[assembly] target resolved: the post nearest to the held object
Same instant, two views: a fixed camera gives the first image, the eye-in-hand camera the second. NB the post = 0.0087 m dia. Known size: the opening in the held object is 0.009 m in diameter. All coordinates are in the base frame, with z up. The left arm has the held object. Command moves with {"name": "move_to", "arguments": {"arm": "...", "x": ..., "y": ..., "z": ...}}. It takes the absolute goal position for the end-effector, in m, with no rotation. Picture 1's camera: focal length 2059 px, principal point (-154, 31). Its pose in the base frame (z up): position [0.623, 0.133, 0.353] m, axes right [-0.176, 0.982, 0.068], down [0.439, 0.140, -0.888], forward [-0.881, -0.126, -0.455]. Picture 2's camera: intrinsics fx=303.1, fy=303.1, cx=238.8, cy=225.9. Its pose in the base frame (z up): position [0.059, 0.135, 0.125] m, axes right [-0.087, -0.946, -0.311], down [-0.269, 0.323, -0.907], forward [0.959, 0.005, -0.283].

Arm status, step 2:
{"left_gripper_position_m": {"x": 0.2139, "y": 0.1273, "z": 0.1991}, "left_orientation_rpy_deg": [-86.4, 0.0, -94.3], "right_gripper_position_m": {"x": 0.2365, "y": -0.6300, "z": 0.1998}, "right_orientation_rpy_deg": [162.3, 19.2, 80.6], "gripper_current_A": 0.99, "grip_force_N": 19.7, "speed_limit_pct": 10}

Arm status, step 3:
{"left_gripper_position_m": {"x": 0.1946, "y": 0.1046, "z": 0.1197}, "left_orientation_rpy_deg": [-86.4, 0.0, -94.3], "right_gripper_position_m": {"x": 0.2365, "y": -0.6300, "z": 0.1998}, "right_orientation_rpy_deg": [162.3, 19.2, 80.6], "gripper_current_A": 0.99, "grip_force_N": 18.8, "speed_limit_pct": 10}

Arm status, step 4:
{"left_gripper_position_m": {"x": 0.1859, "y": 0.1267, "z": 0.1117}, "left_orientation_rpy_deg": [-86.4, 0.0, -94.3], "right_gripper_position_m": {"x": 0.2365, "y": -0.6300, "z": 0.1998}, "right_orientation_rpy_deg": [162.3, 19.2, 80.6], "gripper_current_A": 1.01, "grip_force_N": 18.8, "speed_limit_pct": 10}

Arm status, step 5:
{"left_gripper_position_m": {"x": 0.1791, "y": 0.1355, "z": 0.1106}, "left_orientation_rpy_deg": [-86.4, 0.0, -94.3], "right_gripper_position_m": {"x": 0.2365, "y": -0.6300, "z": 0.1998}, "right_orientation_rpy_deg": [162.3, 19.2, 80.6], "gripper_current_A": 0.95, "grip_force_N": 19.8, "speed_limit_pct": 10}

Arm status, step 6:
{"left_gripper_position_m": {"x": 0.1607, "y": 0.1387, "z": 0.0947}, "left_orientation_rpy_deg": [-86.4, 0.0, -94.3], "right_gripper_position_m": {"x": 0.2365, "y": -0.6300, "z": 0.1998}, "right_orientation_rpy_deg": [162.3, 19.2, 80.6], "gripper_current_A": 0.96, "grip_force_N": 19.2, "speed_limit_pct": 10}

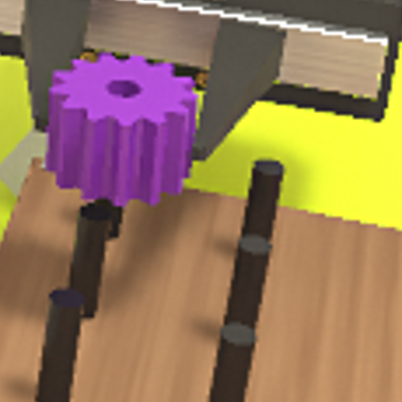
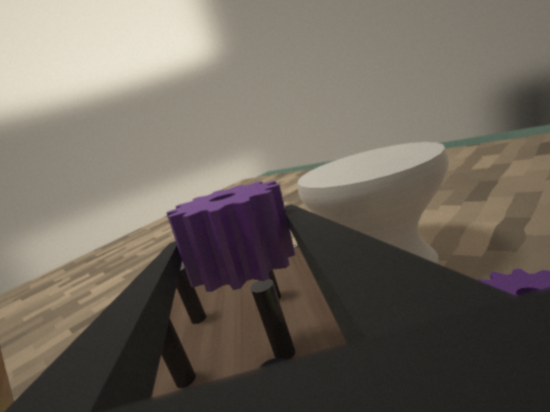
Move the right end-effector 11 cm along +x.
{"name": "move_to", "arguments": {"arm": "right", "x": 0.3465, "y": -0.6300, "z": 0.1998}}
